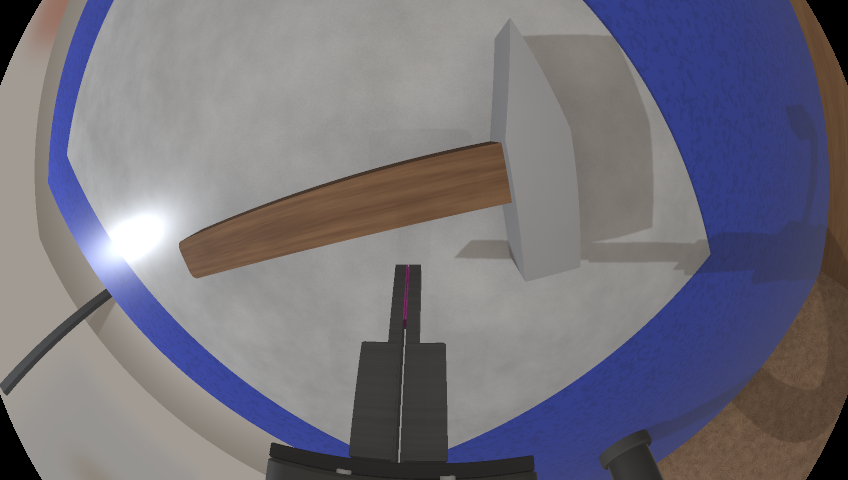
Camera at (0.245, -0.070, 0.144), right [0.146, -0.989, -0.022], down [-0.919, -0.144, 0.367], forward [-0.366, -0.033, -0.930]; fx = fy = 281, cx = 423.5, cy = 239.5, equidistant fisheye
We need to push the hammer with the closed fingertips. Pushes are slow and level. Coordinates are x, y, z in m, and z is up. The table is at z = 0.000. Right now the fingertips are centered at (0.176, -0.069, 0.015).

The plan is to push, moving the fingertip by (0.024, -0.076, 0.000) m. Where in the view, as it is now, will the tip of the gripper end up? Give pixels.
(557, 249)

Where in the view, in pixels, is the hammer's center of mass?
(510, 176)

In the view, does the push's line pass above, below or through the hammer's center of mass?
Below it

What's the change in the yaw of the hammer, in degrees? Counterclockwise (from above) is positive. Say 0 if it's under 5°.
25

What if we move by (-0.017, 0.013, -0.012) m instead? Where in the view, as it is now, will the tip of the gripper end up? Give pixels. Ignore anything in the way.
(385, 282)
